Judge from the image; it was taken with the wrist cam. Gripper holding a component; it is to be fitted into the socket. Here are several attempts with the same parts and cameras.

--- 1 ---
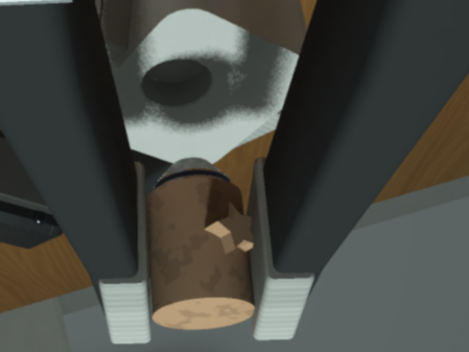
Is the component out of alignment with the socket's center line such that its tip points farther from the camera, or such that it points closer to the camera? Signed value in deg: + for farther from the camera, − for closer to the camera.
-6
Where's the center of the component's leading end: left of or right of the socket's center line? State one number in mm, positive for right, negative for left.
0.9
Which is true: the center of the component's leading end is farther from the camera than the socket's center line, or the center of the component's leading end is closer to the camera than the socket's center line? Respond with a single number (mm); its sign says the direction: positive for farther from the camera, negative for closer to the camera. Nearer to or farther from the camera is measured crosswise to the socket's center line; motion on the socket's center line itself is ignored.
-5.1
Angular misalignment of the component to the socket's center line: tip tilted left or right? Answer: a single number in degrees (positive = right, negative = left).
1

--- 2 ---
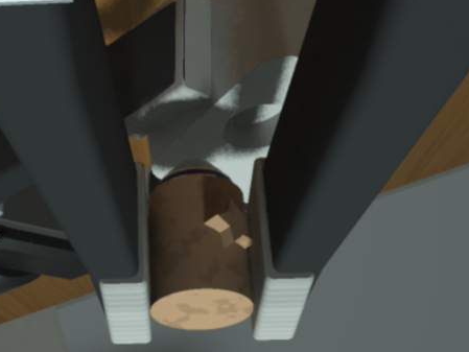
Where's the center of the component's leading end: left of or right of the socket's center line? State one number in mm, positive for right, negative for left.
-15.6
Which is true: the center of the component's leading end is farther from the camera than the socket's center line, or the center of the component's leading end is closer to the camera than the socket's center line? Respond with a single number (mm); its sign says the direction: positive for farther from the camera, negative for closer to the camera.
-6.3
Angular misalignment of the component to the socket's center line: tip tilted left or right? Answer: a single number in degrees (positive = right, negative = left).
6

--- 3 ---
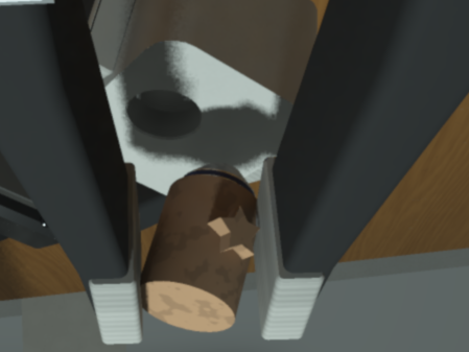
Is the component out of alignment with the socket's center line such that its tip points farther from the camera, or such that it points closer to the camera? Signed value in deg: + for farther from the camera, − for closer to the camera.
1
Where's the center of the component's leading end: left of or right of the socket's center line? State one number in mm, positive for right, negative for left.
14.0
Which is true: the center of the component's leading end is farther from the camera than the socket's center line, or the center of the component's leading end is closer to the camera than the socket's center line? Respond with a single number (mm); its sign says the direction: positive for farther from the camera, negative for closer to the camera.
1.7
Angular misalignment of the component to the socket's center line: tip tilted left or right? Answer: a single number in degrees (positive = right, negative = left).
9

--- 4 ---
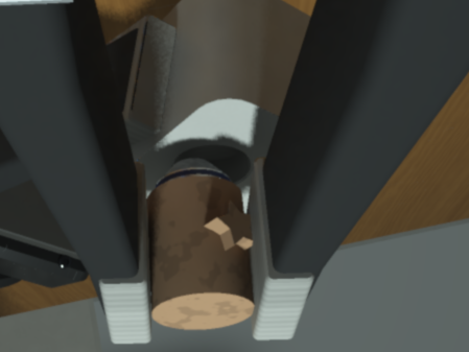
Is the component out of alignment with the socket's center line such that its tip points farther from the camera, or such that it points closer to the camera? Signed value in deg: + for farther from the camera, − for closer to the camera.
-3
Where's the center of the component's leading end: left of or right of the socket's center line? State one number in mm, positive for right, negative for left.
-4.3
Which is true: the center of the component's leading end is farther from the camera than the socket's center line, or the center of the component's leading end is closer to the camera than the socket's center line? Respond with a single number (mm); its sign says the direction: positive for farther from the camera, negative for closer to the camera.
-3.0
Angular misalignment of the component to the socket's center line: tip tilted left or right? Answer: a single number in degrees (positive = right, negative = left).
-3

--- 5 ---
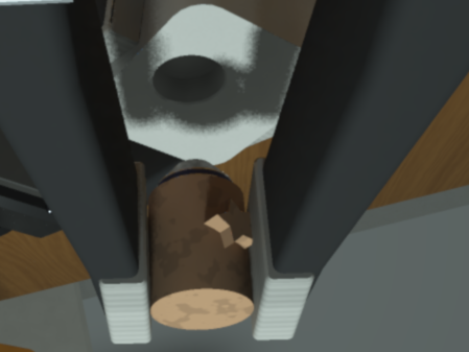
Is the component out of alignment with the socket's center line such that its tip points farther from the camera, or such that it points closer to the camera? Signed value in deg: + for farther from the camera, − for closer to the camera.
0
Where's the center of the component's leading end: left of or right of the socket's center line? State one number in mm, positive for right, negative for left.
0.0
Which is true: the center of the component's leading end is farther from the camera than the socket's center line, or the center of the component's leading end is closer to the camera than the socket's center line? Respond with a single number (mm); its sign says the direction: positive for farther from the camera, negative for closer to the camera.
0.0
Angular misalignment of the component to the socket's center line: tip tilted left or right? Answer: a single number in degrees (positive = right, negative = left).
0

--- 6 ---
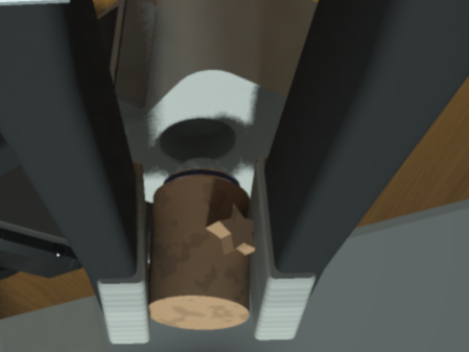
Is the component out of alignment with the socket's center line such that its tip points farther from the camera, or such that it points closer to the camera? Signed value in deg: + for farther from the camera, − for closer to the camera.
-4
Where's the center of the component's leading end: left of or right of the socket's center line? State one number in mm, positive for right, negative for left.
0.7
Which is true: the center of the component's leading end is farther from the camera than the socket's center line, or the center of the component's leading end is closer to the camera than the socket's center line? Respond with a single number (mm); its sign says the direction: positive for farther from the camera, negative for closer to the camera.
-1.6
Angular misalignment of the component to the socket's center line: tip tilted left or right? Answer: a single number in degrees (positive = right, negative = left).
5

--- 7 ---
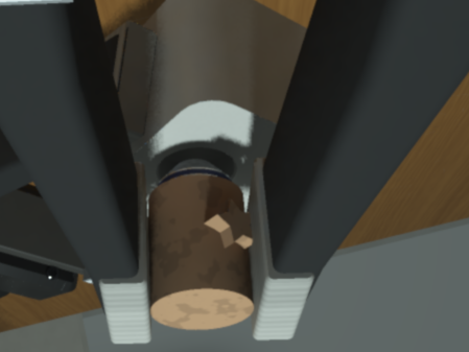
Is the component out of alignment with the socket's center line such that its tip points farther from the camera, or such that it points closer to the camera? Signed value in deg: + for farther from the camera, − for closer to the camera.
-1
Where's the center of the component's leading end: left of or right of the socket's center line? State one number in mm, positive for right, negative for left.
-0.5
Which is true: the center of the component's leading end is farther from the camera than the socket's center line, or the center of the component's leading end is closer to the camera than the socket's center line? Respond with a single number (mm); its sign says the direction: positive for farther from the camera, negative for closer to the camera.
-2.6
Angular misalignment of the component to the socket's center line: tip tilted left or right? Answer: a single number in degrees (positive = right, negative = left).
0

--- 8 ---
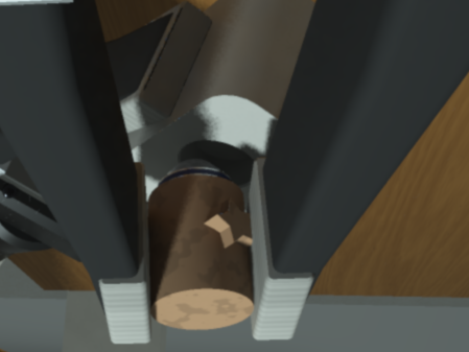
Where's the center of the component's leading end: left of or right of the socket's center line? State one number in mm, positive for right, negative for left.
-4.5
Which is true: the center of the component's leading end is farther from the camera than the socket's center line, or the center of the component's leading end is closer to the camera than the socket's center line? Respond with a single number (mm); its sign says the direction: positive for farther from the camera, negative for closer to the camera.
0.8
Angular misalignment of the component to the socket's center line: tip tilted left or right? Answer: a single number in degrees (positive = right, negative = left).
-16
